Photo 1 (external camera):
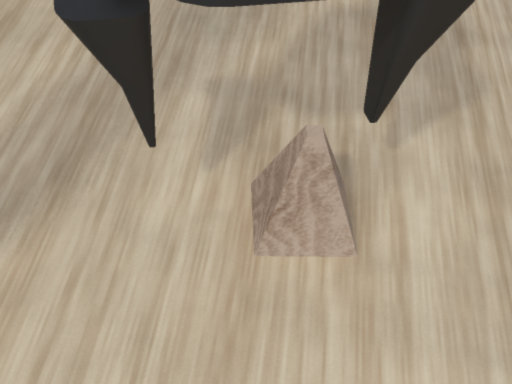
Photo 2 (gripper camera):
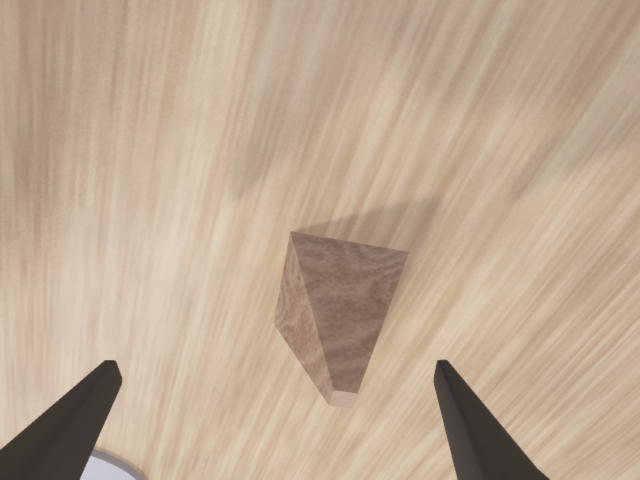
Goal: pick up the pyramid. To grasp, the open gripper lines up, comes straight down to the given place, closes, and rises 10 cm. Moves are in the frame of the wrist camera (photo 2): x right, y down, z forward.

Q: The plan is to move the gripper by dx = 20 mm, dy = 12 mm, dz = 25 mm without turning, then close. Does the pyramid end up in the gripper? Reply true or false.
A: false
